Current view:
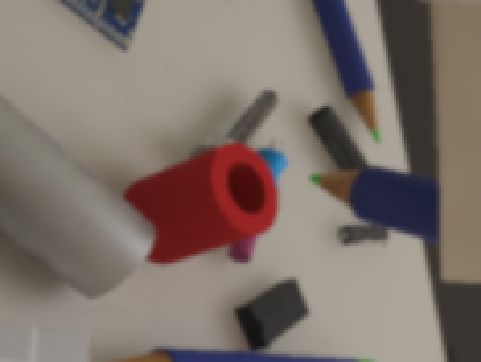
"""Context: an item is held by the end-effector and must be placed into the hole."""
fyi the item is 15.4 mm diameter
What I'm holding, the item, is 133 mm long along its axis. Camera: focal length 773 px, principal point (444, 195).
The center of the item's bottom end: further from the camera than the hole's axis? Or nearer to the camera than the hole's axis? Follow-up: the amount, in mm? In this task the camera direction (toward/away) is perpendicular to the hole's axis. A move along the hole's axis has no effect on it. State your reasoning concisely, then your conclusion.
Leading end at (311, 177), hole at (247, 188)
Gap along the axis ≈ 26.3 mm
Pushed straight in, it lands at (243, 202)
Its miss has a component of 8.7 px nearer to the camera
Scale that way ≈ 2.14 px/mm
Offset = 8.7 / 2.14 = 4.1 mm
So: nearer, 4.1 mm
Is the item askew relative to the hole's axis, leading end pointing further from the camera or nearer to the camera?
further
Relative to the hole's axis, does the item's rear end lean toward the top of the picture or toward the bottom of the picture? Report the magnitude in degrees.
down, 21 degrees
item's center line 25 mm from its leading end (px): (369, 193)
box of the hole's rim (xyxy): [226, 161, 266, 214]
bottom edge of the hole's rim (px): (257, 213)
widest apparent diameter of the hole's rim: 55 px
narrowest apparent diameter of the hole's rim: 35 px
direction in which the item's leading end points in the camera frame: [-0.74, -0.18, 0.65]
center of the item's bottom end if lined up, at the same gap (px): (314, 163)
